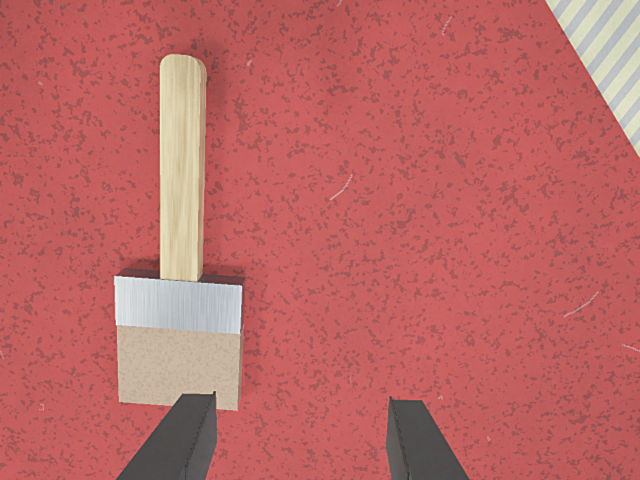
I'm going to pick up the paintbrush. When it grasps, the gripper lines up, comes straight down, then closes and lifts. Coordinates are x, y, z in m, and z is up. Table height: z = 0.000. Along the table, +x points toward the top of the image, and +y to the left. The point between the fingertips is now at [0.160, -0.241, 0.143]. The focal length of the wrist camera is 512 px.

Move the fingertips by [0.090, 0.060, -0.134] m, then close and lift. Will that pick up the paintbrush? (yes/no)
yes

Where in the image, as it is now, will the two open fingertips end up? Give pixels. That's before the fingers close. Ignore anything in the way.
[131, 61] and [223, 64]
